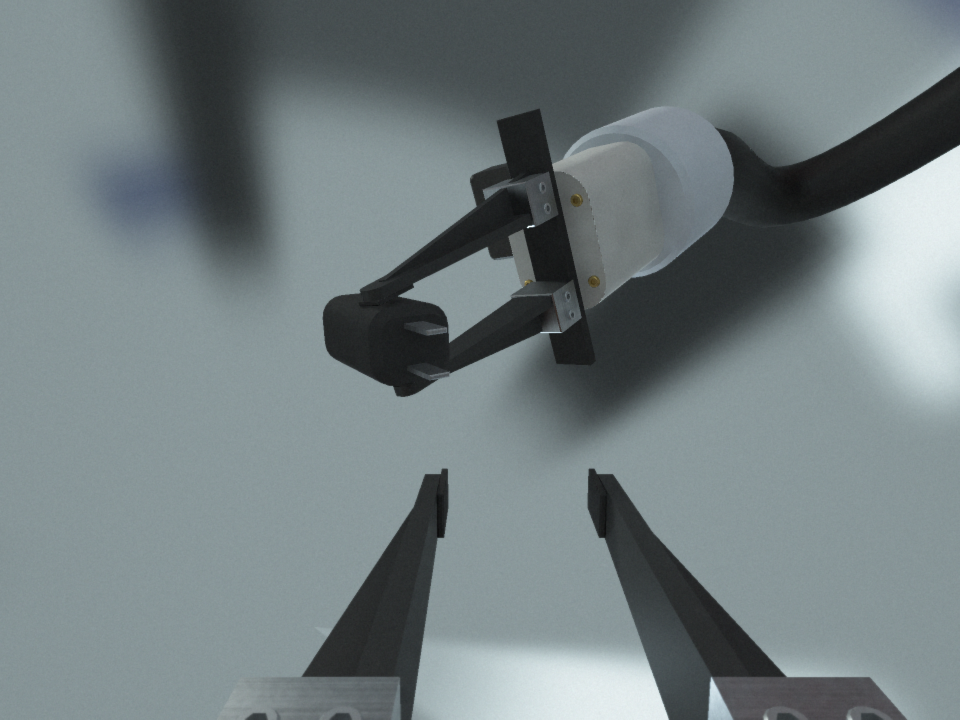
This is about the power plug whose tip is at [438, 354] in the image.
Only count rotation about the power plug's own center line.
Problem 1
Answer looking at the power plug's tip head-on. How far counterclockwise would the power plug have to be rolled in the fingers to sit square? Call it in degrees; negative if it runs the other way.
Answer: +15
